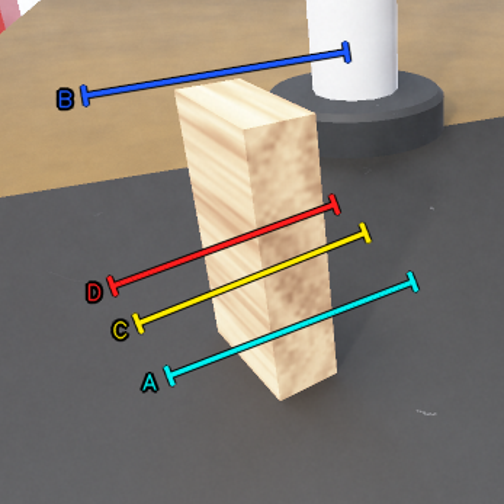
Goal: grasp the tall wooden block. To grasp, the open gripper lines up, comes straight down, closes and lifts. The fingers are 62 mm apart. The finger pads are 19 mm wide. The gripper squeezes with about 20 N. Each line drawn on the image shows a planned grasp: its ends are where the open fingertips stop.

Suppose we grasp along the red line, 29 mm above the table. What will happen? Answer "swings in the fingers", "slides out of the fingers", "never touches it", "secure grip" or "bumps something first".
secure grip
